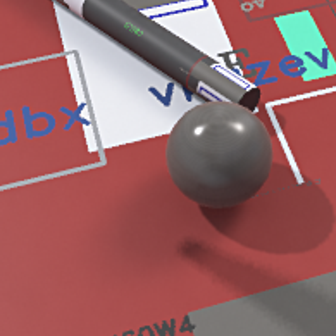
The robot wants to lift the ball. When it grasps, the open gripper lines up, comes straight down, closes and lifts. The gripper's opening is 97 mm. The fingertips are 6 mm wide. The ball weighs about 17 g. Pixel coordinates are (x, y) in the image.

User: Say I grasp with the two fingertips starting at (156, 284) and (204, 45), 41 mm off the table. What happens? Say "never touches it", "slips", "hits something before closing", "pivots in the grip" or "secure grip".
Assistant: never touches it
